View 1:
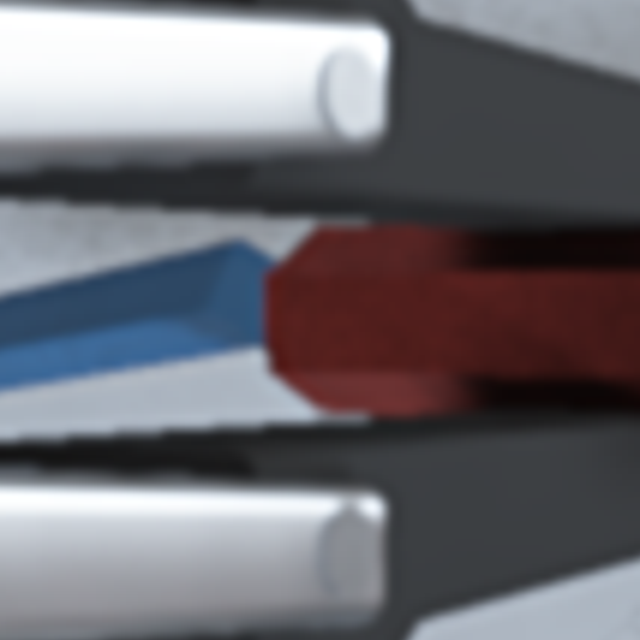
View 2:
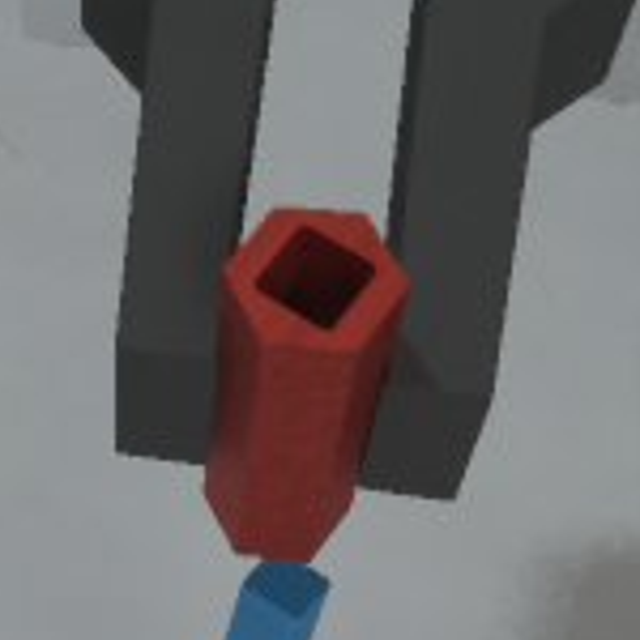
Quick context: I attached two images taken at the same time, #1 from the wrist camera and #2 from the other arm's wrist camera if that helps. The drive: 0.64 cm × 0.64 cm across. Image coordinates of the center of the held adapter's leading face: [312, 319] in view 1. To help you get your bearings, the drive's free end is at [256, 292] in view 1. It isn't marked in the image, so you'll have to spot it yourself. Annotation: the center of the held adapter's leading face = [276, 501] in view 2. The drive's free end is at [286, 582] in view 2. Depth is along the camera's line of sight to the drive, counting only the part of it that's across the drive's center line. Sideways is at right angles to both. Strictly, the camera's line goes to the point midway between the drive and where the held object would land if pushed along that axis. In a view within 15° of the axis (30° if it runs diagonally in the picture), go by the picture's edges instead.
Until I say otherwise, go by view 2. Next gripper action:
Swing the held adapter's tail end 2.6° right and 19.9° away from the camera, pivoting on its leading end. Shift the held adapter 3 mm right and 1 mm toward the camera. Then guide it straight on.
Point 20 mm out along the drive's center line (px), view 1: [413, 260]
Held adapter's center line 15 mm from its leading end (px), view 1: [489, 319]
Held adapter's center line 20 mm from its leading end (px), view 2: [292, 408]
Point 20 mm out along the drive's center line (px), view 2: [334, 441]
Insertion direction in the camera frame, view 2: [-0.04, 0.70, 0.71]
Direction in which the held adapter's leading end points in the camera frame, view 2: [0.13, 0.46, 0.88]
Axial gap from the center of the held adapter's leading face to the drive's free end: 9 mm
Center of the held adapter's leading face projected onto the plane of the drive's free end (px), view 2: [256, 564]
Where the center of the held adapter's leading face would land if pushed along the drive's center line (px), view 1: [242, 332]
